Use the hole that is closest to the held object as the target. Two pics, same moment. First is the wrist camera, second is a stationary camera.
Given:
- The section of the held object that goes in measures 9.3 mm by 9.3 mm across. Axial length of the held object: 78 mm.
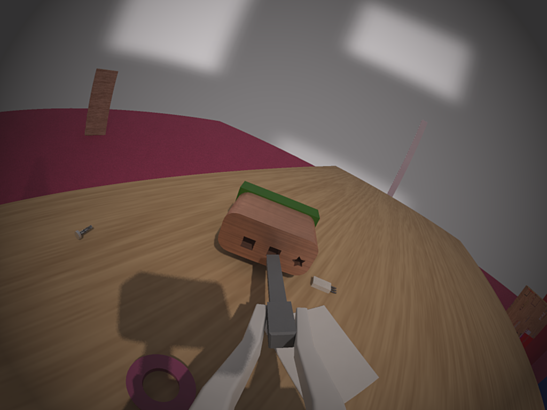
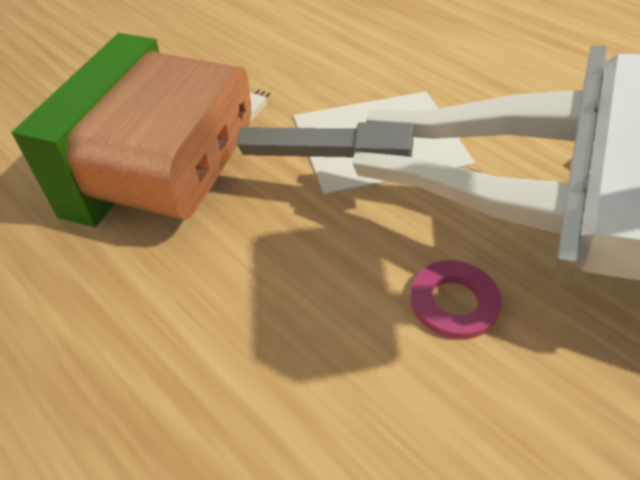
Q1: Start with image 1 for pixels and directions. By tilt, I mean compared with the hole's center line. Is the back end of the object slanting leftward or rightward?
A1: It slants rightward.
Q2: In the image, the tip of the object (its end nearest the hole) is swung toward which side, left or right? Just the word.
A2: left
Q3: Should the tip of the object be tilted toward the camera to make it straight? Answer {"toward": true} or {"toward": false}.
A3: {"toward": true}
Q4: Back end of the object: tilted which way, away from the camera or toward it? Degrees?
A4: Toward the camera, 5°
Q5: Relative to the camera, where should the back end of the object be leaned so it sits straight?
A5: Away from the camera
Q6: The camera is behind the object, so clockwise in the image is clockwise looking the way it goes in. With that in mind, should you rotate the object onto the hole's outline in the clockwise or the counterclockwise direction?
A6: Rotate it in the clockwise direction.
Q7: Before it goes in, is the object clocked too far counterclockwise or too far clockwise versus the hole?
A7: counterclockwise
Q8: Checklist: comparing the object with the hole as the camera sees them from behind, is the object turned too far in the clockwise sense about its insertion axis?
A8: No
